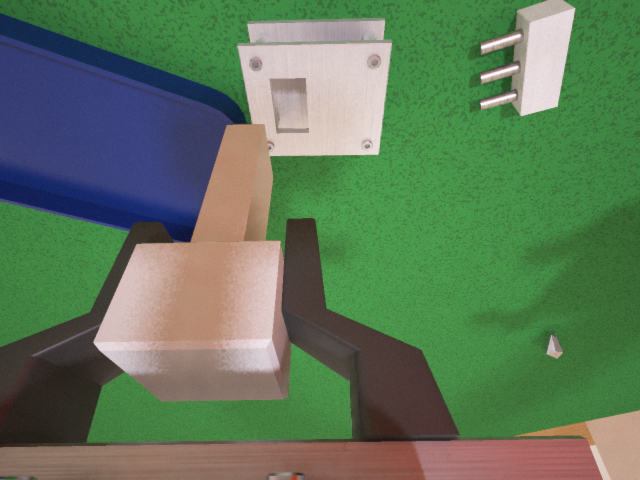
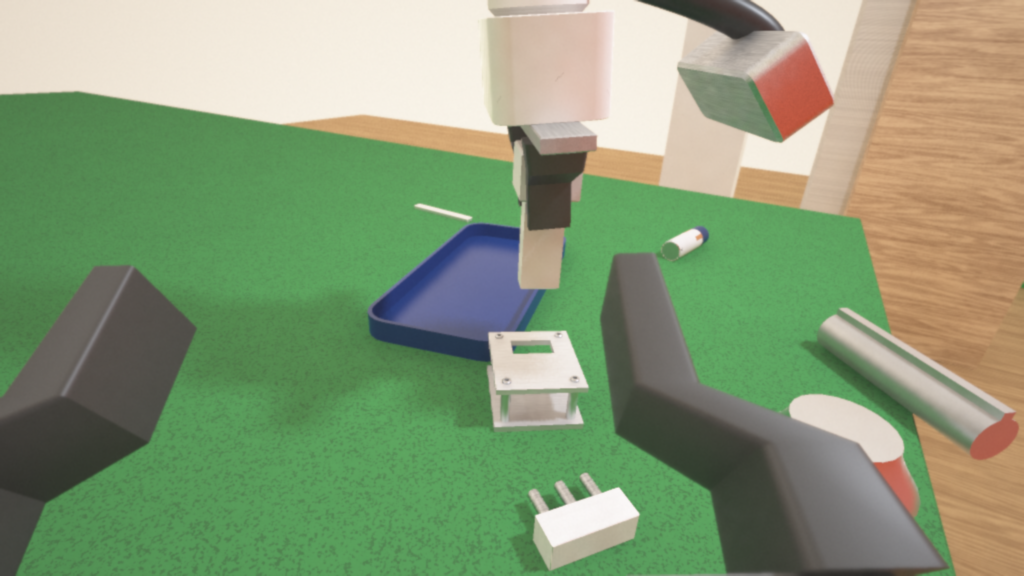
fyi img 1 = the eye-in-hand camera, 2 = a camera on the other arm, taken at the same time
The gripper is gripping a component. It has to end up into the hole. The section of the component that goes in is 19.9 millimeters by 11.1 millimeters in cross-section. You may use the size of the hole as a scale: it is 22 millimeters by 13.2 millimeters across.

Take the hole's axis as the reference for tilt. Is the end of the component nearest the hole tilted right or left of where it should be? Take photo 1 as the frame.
left
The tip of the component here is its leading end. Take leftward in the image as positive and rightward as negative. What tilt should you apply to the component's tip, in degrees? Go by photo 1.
-2°
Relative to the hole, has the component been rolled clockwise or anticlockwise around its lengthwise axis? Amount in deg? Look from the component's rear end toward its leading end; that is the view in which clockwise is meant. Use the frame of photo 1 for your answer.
0°
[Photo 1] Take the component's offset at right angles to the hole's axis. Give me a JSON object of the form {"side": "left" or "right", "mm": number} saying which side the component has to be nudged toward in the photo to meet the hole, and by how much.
{"side": "right", "mm": 10}
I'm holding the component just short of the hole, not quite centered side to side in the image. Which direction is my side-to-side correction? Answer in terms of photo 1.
Rightward.
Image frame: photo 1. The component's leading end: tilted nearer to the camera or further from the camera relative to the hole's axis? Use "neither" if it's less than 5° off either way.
neither
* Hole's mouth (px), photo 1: [290, 107]
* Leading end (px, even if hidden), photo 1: [252, 150]
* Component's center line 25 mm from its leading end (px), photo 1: [240, 205]
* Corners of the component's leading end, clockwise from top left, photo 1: [232, 126], [261, 125], [269, 172], [243, 173]
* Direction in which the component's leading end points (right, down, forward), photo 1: [-0.01, -0.76, 0.65]
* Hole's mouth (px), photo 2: [532, 346]
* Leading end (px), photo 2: [537, 285]
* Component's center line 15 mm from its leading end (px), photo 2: [539, 258]
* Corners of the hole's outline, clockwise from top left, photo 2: [510, 340], [550, 339], [554, 353], [513, 354]
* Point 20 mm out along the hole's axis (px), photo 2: [534, 313]
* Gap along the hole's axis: 32 mm
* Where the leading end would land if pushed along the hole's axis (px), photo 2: [533, 337]
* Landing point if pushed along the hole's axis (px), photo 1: [264, 101]
